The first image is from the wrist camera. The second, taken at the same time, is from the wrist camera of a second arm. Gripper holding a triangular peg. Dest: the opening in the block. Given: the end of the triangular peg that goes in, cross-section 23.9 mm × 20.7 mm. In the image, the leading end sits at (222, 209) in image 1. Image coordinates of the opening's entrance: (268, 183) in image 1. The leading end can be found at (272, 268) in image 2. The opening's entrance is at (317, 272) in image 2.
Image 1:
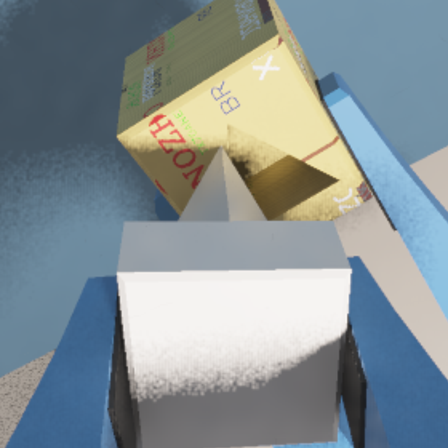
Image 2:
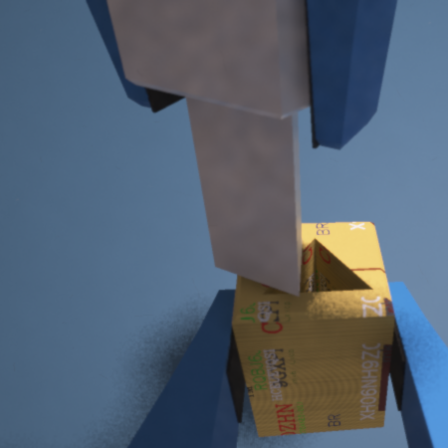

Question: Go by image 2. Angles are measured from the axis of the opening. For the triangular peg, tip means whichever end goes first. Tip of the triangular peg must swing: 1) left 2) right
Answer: 2
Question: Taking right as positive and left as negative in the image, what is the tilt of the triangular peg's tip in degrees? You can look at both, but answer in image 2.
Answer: -2°
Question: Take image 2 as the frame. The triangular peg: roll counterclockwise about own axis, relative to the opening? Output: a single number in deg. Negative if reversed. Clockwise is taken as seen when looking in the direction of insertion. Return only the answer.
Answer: -33
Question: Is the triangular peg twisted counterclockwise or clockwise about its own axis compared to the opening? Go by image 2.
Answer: clockwise
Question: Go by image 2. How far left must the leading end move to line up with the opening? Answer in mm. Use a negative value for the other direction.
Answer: -11.0
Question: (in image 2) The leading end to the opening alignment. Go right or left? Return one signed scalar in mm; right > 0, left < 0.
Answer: +11.0
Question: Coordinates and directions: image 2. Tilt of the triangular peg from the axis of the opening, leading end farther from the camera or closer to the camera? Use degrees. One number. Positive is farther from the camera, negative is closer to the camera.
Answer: -4
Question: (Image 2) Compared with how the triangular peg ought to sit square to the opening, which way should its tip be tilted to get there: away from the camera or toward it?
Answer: Away from the camera
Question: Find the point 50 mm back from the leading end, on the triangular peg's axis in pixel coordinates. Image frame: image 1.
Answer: (235, 336)
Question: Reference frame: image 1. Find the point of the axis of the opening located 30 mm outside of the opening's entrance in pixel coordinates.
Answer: (284, 259)
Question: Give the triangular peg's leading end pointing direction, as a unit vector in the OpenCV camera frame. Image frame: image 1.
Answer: [-0.17, -0.58, 0.80]
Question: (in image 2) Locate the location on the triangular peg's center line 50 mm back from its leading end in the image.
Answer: (253, 26)
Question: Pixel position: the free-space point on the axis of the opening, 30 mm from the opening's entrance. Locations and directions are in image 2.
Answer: (311, 154)
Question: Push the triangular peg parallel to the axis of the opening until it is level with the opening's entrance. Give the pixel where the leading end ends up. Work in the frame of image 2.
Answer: (273, 272)
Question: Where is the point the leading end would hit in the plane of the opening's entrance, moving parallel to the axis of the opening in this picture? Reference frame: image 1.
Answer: (222, 206)
